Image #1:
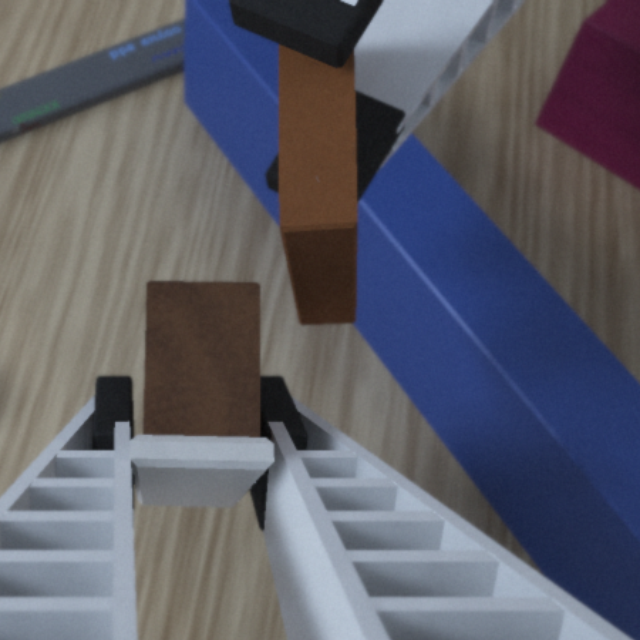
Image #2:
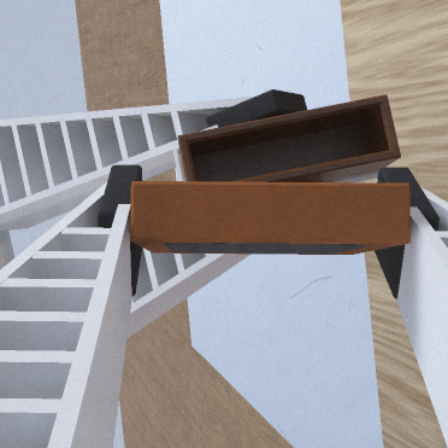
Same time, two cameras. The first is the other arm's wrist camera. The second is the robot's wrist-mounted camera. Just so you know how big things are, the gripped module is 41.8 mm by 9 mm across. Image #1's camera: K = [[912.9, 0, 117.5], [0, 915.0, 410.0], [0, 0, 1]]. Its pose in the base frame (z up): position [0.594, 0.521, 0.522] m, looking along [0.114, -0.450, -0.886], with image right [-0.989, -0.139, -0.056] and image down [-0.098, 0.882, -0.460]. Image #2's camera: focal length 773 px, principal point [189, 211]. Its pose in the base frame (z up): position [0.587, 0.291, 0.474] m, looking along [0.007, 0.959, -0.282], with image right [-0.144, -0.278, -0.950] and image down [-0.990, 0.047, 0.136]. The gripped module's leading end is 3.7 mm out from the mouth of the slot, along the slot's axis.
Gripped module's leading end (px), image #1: [323, 284]
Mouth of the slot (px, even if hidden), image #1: [195, 332]
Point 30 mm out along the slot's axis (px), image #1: [197, 149]
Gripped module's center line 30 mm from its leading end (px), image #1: [321, 85]
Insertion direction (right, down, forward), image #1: [-0.03, 0.98, -0.20]
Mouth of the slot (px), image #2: [289, 146]
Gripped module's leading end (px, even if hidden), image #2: [251, 232]
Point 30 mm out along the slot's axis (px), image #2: [309, 116]
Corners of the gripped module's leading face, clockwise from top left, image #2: [155, 213], [348, 214], [348, 252], [155, 250]
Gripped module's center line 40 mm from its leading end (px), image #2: [265, 216]
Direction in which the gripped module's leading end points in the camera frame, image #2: [0.03, 0.09, 1.00]
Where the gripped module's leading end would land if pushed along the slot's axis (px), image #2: [250, 234]
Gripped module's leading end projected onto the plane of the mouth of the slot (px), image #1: [323, 310]
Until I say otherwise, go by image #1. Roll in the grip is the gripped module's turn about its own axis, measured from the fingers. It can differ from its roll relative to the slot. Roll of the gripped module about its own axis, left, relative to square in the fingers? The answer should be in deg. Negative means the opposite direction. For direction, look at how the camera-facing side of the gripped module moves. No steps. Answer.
0
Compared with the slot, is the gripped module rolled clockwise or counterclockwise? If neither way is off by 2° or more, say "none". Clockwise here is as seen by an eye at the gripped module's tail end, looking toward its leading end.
Clockwise
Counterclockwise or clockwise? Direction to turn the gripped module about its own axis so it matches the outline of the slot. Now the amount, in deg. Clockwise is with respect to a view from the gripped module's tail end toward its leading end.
Counterclockwise, 12°
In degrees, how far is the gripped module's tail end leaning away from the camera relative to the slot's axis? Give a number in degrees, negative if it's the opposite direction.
-1
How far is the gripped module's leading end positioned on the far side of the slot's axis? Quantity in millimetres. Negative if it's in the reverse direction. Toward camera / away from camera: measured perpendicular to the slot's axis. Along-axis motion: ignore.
-10.3
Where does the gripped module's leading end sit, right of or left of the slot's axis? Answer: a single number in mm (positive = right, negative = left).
18.4
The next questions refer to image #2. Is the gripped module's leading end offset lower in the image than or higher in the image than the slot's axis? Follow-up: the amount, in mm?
Lower, 19.2 mm
